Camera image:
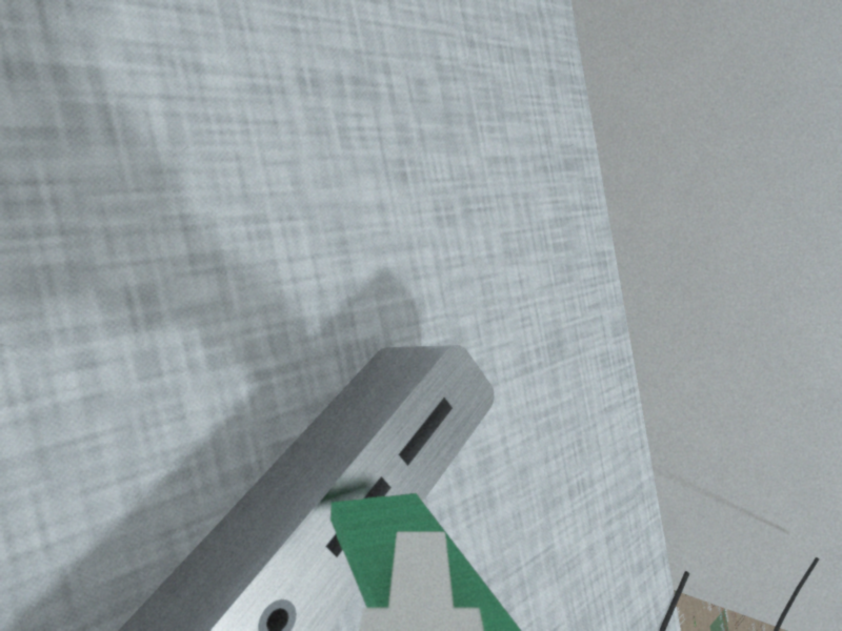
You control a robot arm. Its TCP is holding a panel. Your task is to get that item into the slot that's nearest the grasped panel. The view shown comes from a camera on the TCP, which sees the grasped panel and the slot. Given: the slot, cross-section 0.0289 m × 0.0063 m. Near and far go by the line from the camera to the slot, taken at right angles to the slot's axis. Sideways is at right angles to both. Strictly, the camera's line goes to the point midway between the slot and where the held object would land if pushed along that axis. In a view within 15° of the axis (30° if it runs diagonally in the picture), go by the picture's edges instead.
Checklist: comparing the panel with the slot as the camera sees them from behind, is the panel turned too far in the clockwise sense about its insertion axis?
Yes
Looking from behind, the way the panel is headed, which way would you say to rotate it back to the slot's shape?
Counterclockwise.
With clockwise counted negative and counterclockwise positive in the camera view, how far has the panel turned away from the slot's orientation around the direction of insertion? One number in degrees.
-41°
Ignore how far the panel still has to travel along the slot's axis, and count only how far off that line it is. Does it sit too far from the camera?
No.
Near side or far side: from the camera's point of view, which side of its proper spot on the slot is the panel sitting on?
Near side
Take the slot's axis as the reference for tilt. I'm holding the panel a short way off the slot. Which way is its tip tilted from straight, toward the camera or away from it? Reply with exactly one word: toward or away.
away
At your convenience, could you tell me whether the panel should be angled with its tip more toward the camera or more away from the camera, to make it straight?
Toward
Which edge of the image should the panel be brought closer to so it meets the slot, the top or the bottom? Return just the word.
bottom
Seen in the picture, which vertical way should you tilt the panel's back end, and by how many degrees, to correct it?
Up, 19°
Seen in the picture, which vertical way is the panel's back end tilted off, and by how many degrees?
Down, 19°
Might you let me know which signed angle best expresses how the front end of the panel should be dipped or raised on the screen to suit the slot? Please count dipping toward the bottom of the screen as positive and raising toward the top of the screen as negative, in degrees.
+19°
